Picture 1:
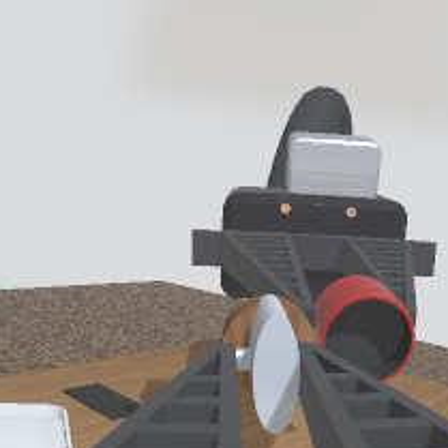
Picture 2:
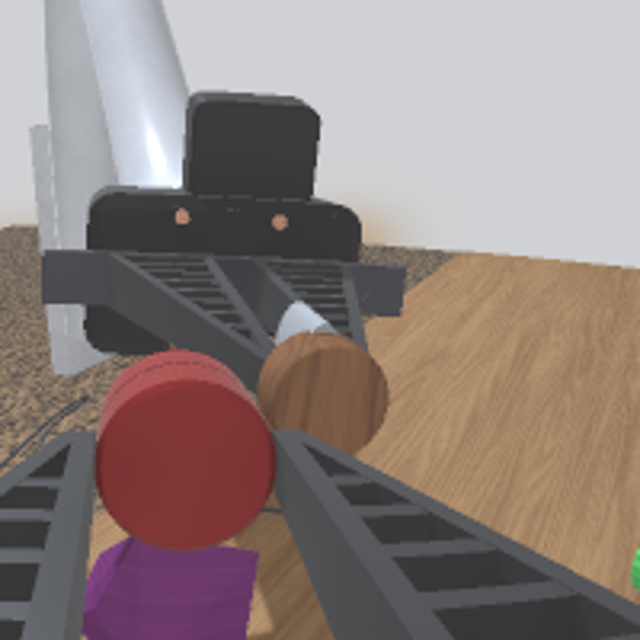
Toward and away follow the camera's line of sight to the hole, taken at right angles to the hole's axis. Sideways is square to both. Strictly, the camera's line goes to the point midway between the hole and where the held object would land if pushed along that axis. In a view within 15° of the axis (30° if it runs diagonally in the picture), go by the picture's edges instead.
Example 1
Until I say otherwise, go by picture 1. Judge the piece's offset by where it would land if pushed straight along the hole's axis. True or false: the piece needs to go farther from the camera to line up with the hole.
True
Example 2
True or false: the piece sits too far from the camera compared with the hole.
False
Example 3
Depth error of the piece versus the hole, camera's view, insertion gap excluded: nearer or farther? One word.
nearer
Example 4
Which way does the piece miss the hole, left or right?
left
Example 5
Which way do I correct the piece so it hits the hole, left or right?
right
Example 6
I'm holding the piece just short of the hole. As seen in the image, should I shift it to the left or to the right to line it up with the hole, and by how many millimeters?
To the right, 26.5 mm
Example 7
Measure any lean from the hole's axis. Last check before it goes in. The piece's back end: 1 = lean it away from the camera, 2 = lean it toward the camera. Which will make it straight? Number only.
1
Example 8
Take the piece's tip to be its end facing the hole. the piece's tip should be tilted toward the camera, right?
yes
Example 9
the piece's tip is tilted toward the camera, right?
no
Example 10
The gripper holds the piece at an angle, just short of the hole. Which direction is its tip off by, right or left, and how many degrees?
Left, 4 degrees
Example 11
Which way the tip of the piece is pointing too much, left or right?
It points too much to the left.
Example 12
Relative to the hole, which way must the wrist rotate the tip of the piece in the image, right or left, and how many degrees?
Right, 4 degrees
